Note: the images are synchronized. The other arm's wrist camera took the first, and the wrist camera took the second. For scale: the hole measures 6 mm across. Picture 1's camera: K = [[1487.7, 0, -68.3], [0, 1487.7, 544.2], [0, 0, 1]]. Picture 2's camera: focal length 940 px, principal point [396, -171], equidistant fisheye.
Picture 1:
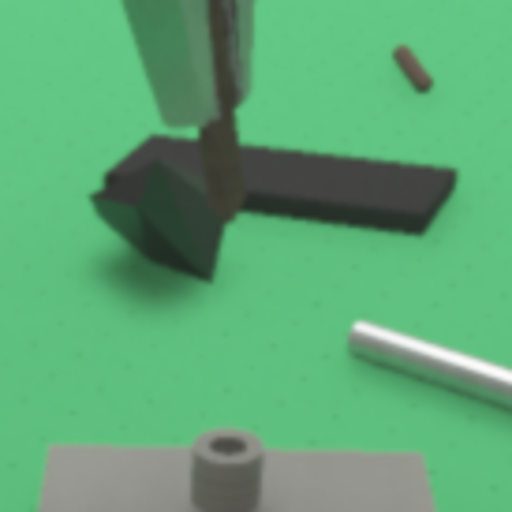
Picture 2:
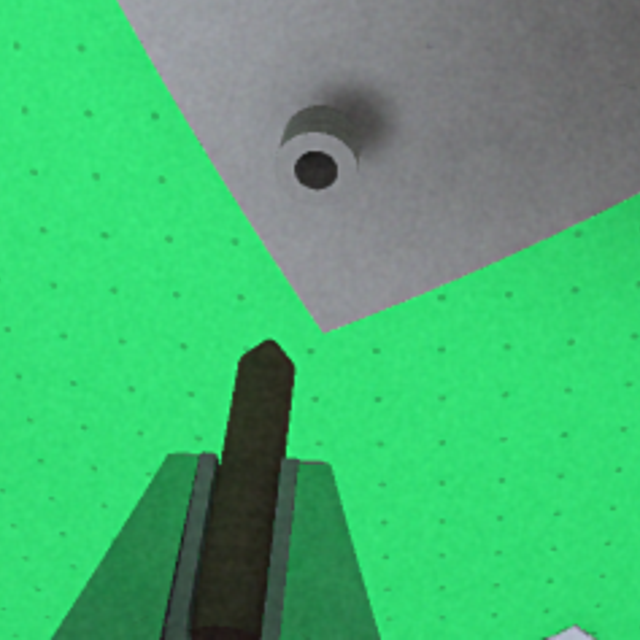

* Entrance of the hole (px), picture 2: [316, 170]
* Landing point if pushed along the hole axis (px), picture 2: [303, 187]
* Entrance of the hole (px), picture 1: [228, 445]
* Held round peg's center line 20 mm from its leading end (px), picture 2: [247, 500]
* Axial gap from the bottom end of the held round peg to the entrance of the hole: 37 mm
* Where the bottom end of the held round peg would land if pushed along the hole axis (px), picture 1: [218, 436]
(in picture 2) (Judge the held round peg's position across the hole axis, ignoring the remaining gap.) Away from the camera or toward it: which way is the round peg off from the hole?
away
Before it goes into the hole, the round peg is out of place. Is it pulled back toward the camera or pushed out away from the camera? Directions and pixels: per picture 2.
Pushed out
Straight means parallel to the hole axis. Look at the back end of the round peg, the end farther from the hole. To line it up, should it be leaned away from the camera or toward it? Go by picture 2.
Toward it
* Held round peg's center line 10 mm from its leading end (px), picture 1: [221, 156]
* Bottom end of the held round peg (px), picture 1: [229, 221]
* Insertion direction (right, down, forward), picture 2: [0.00, -0.08, 1.00]
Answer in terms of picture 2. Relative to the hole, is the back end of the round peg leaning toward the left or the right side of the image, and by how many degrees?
Toward the right side, 2.2 degrees
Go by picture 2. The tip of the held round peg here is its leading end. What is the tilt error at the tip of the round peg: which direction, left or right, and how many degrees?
Left, 2.2°
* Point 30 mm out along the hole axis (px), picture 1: [238, 274]
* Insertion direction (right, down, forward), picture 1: [0.06, 0.83, 0.56]
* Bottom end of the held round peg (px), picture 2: [270, 343]
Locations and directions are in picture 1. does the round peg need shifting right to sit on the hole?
yes
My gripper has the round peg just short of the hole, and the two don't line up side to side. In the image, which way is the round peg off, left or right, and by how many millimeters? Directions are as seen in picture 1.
Left, 2 mm
